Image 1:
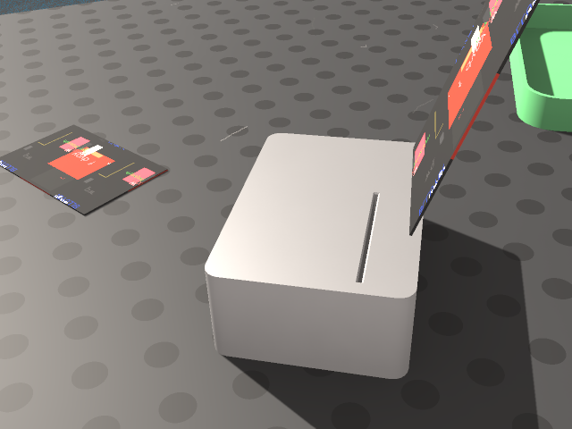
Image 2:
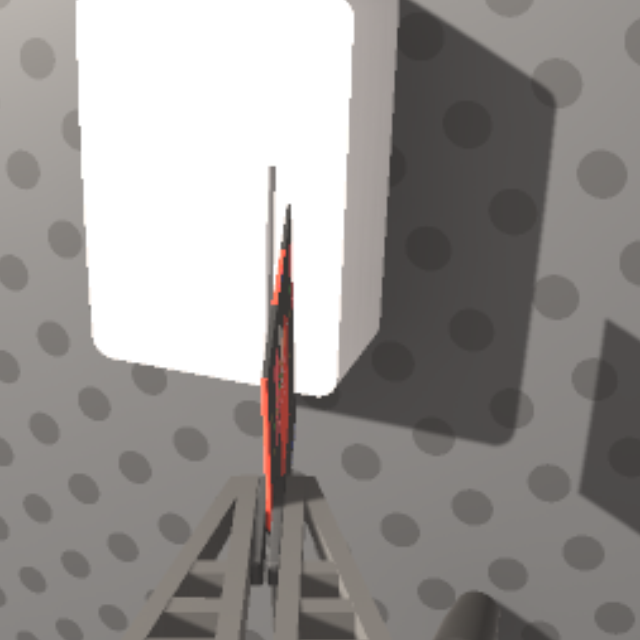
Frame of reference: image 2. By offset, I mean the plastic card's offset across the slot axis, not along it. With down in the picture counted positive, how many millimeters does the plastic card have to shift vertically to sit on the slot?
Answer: -1.8 mm

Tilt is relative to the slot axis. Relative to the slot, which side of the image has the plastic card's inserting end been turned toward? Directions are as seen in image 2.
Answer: Left

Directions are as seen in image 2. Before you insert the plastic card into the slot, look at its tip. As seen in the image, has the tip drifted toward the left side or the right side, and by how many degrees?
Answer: The left side, 19 degrees

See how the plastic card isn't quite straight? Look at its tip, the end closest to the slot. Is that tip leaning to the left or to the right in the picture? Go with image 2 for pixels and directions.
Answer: Left

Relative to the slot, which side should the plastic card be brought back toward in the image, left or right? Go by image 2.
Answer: Left

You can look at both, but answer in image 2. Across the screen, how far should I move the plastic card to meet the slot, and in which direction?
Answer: 14.1 mm to the left

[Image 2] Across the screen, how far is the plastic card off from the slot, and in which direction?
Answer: 14.1 mm to the right

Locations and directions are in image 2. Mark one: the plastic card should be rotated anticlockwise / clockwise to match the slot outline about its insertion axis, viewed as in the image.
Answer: clockwise

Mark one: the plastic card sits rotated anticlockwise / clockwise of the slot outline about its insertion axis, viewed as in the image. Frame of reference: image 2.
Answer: anticlockwise
